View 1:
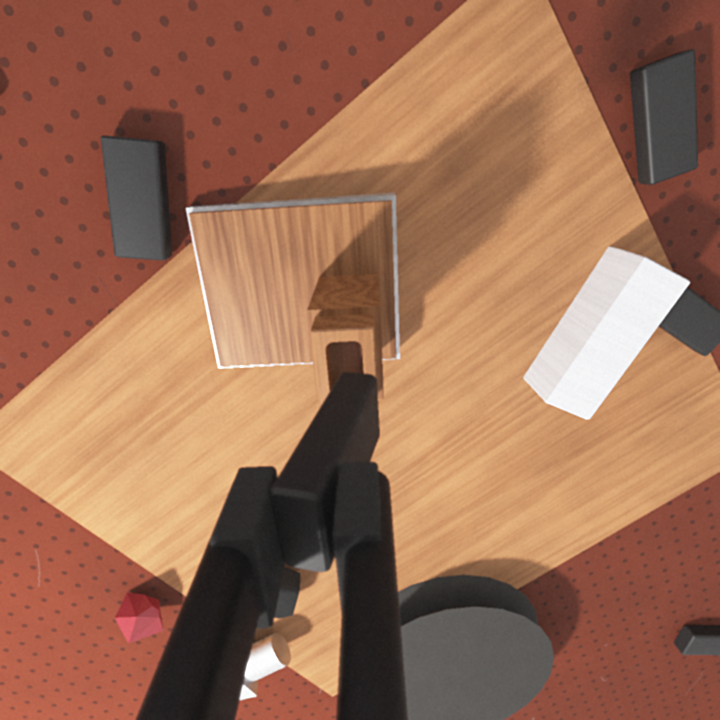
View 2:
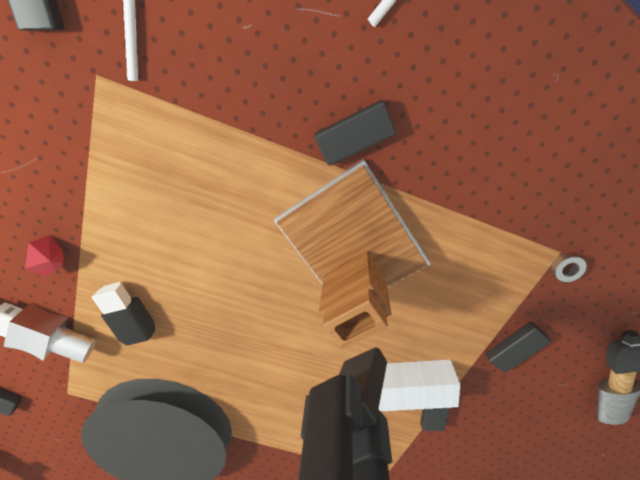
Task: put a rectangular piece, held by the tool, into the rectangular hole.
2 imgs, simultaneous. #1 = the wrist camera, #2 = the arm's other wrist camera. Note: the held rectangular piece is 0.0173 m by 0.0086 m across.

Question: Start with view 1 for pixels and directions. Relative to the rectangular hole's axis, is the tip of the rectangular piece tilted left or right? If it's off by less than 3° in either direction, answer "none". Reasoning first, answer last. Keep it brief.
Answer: Tip at (360,405)
30 mm back along its center line: (315,501)
If it were straight, that would be at (359,496)
The difference has a component of 44.1 px left
At about 5.98 px/mm, that's 44.1 / 5.98 = 7.4 mm
Its rear end leans asin(7.4 / 30) = 14° that way, so its tip points right
=> Right
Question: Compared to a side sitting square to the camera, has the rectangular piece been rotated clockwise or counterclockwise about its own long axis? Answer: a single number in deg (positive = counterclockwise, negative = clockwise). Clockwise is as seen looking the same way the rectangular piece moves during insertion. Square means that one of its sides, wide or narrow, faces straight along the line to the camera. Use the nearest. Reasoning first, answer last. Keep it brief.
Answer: Across its tip, its midline runs from (345,403) to (376,406)
Square to the camera, that would run from (346,398) to (375,412)
So it's rolled about 25° counterclockwise
=> 25
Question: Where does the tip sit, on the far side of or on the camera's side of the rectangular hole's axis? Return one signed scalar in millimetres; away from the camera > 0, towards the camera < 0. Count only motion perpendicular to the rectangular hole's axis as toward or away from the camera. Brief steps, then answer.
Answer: View 1: tip at (360,405), rectangular hole at (345,373)
View 2: tip at (365,362), rectangular hole at (355,326)
Let g be the gap along the axis, d the offset away from view 1's camera, and s the offset to the right in view 1
s ≈ 4.1 mm
In view 1 it looks 6.8 mm out along the axis: 0.44 g + 0.9 d - 0.03 s = 6.8
In view 2 it looks 4.0 mm across the axis (right is positive): -0.9 d + 0.43 s = 4.0
Solving: g = 20.8 mm, d = -2.5 mm
=> -2.5
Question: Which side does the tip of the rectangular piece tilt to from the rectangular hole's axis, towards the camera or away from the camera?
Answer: Towards
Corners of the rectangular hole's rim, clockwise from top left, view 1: (324,342), (361,340), (365,402), (330,404)
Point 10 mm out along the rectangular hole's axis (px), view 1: (344,391)
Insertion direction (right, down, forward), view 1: [0.01, -0.41, 0.91]
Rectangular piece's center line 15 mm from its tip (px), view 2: (359,382)
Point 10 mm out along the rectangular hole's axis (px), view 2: (355,340)
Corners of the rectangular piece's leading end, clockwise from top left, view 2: (344,362), (377,347), (386,362), (353,376)
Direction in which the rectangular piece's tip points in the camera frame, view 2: [0.27, -0.20, 0.94]
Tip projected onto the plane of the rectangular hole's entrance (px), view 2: (363,331)
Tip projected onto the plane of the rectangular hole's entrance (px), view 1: (361,366)
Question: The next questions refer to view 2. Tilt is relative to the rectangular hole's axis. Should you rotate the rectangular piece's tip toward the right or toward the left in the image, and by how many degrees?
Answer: Toward the left, 10°
